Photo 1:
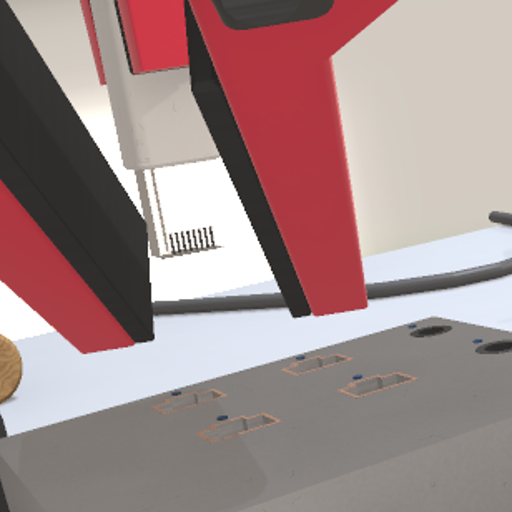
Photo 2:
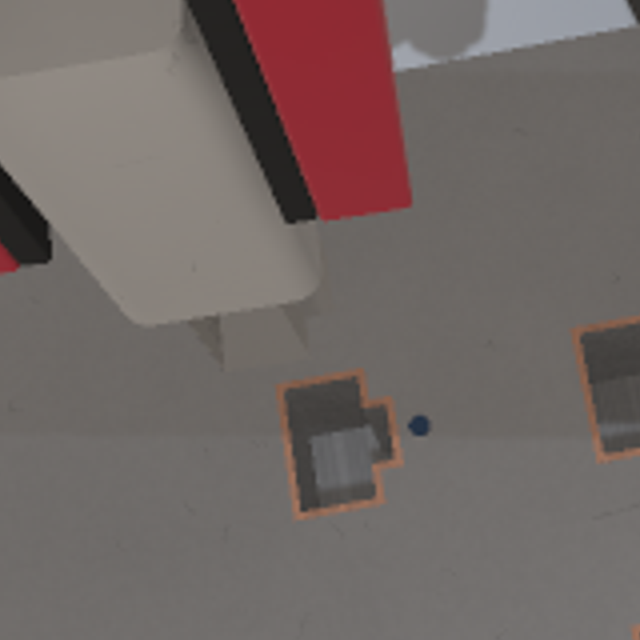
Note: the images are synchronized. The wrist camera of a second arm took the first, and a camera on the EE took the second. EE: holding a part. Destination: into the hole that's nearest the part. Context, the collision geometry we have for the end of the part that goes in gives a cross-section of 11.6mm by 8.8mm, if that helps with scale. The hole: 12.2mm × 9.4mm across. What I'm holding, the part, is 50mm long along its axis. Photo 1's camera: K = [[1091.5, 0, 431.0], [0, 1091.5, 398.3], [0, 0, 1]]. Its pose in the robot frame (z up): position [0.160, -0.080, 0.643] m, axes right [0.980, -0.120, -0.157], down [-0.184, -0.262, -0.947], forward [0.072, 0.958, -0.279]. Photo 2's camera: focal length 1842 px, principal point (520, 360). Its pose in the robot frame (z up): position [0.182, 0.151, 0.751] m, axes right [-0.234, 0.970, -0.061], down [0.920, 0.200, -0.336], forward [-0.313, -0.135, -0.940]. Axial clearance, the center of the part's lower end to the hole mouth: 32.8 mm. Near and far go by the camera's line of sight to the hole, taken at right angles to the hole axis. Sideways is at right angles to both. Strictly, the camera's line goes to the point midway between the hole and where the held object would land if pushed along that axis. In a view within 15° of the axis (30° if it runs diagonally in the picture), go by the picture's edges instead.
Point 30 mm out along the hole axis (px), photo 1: (203, 265)
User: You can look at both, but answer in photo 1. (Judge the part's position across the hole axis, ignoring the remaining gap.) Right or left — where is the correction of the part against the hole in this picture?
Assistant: Right
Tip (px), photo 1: (189, 252)
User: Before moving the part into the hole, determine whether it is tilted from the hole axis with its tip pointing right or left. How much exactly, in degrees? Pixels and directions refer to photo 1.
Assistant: Left, 2°
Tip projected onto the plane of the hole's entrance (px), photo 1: (228, 430)
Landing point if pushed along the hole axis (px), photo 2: (328, 424)
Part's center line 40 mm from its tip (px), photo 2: (114, 53)
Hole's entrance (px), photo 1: (238, 427)
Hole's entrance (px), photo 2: (329, 443)
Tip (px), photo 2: (260, 295)
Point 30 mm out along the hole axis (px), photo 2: (268, 330)
